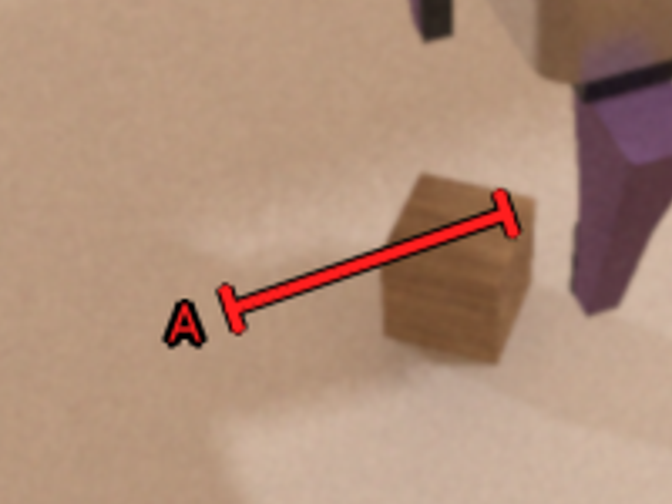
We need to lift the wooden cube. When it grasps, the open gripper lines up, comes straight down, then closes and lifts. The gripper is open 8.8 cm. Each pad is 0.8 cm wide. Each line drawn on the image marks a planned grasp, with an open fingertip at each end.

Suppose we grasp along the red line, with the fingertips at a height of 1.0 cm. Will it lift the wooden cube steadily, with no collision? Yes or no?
No
